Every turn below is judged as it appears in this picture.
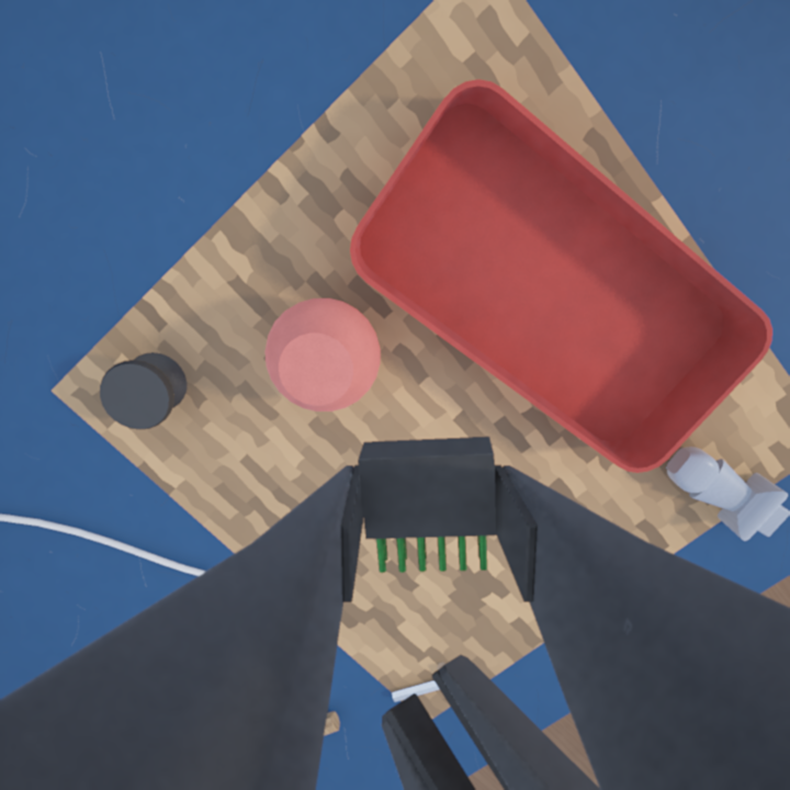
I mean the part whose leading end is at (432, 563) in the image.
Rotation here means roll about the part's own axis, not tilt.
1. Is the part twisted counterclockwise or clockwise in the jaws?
Clockwise
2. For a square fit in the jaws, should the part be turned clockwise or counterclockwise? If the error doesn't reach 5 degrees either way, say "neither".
neither
